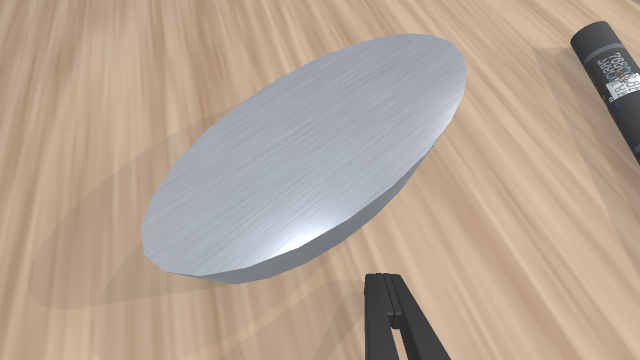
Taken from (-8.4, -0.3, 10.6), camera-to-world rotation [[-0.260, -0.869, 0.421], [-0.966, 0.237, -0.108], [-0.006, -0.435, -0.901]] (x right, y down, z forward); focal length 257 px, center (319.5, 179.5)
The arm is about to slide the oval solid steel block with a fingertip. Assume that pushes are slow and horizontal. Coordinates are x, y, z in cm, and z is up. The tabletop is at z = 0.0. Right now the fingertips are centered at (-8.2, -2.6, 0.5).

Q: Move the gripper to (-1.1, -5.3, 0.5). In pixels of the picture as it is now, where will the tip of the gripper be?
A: (380, 115)

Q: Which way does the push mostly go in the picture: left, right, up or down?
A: up

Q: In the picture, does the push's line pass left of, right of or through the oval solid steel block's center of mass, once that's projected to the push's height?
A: Right of it

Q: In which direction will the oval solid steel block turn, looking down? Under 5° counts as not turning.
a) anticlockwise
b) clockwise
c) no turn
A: a
